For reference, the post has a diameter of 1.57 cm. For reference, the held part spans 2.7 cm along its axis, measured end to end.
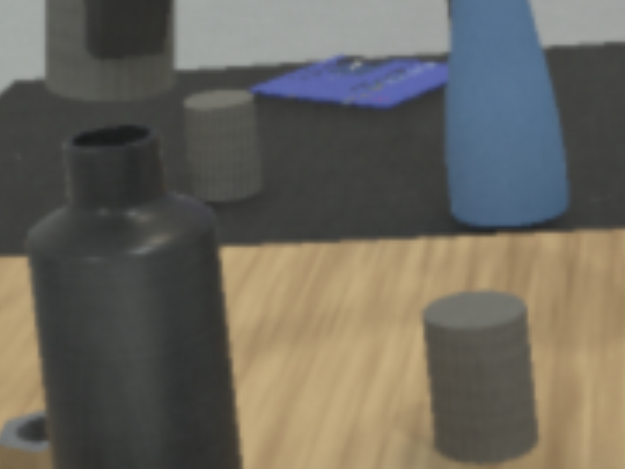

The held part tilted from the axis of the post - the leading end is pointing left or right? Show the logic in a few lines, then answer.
Leading end at (111, 82)
10 mm back along its center line: (110, 21)
If it were straight, that would be at (104, 21)
The difference has a component of 6.0 px right
At about 6.28 px/mm, that's 6.0 / 6.28 = 1.0 mm
Its top leans asin(1.0 / 10) = 6° that way, so its leading end points left
Answer: left

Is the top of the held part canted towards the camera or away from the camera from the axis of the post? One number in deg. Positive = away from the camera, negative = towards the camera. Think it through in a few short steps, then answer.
If it were straight, the held part would be seen about 77° from end-on
It's seen about 74° from end-on
Its top leans 77 - 74 = 3° towards the camera, so its leading end points away from the camera
Answer: -3

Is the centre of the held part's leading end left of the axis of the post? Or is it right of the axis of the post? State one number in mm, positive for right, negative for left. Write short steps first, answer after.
Leading end at (111, 82), post at (111, 136)
Gap along the axis ≈ 8.9 mm
Pushed straight on, it lands at (117, 136)
Its miss has a component of 5.8 px right
Scale that way ≈ 6.25 px/mm
Offset = 5.8 / 6.25 = 0.9 mm
Answer: 0.9
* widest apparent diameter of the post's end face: 98 px
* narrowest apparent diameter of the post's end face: 25 px
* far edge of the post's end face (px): (110, 124)
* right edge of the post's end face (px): (159, 130)
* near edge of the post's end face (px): (112, 149)
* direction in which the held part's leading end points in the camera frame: [0.00, 0.99, 0.13]
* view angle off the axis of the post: 75°
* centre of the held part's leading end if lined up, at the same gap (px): (105, 82)
